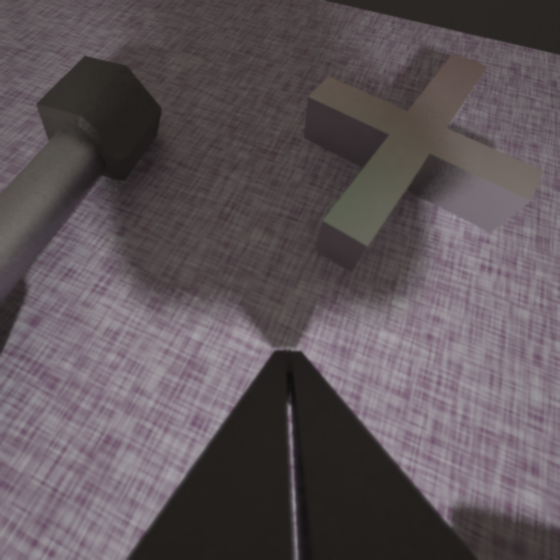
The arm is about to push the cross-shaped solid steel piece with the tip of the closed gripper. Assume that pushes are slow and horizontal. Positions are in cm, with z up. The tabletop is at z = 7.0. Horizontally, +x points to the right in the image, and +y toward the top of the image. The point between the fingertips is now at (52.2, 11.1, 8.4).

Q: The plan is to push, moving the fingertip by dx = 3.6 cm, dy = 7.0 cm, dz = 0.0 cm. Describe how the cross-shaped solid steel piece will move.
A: It slides along with almost no turn.

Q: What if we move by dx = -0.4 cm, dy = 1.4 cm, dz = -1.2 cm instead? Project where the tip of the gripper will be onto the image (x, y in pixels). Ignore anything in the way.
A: (277, 336)
